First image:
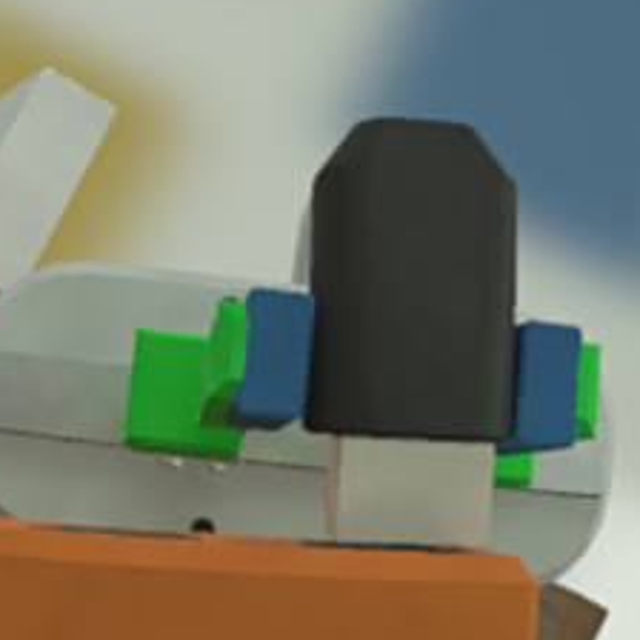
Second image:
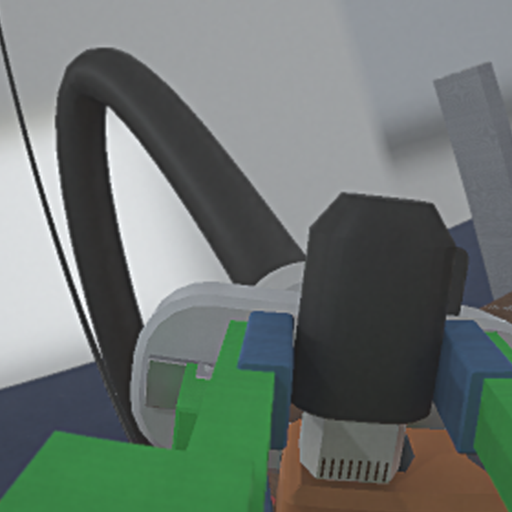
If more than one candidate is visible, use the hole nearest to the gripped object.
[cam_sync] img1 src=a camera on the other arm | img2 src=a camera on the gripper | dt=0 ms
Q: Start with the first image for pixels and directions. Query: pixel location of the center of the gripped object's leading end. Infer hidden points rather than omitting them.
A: (398, 538)
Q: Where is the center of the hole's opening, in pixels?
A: (376, 547)
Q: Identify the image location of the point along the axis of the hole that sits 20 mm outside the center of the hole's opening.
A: (386, 352)
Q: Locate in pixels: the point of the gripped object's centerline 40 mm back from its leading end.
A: (414, 175)
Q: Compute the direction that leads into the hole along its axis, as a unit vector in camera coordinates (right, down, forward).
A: [-0.08, 0.98, -0.16]
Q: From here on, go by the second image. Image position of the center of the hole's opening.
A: (366, 450)
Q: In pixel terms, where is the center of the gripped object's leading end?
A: (348, 463)
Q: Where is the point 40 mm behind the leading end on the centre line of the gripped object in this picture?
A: (383, 229)
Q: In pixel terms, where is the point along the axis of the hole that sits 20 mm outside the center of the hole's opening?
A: (384, 346)
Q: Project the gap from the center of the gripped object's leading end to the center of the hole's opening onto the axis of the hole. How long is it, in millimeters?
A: 0.7 mm
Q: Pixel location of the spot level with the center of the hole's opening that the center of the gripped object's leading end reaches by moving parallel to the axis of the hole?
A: (348, 466)
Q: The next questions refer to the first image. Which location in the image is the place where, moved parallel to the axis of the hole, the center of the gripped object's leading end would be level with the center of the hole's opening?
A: (397, 545)
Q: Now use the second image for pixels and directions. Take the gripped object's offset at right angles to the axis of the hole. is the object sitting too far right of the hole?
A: no
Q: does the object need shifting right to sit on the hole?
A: yes
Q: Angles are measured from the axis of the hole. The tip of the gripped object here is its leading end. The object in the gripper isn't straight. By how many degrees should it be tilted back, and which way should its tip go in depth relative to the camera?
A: 4°, tip away from the camera
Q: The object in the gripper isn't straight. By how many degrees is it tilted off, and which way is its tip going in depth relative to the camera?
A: 4°, tip toward the camera
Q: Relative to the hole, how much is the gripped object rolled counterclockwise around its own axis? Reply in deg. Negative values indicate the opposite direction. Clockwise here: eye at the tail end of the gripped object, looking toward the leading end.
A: 0
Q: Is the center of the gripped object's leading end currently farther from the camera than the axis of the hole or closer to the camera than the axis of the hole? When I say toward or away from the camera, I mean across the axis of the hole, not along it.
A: Closer
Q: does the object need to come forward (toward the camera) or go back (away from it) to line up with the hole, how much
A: back, 7.3 mm
